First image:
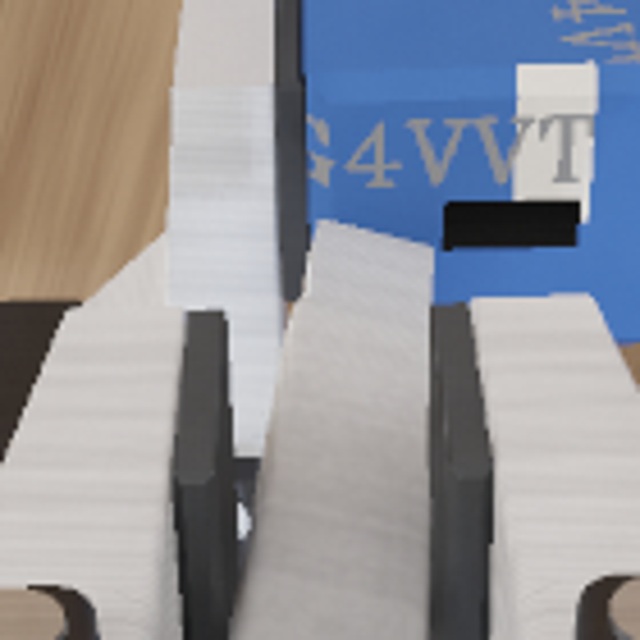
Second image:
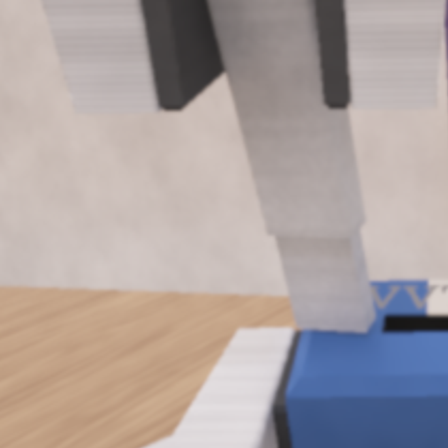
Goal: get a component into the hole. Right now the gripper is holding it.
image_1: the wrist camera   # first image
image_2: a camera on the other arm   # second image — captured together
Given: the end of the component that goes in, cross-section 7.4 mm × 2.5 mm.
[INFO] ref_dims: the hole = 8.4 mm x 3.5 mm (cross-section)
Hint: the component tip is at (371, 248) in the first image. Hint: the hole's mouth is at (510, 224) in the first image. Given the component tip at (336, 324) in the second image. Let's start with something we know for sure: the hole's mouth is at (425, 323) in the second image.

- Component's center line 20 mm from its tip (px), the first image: (350, 443)
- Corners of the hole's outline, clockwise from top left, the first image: (442, 202), (581, 198), (577, 246), (442, 250)
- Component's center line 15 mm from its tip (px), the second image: (305, 176)
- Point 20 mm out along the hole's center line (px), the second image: (417, 121)
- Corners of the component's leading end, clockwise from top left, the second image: (306, 315), (376, 319), (367, 332), (296, 328)
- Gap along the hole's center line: 0.6 mm
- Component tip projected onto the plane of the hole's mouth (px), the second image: (337, 329)
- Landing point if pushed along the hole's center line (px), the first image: (371, 242)
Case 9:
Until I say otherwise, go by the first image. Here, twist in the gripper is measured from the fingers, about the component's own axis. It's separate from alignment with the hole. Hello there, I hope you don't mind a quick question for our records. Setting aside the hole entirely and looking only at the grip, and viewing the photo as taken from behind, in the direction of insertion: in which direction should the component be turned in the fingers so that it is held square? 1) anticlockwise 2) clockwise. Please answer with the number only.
1
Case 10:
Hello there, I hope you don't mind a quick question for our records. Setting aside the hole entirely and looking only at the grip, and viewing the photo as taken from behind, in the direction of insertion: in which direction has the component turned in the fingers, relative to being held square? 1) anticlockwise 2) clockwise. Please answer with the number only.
2
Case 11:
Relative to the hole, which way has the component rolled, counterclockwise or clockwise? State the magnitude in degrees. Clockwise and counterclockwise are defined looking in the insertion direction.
16 deg clockwise
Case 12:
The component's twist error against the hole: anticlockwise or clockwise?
The twist error is clockwise.
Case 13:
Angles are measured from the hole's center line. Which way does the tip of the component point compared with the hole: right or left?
Right
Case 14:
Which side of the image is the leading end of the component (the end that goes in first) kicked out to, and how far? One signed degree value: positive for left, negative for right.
-5°
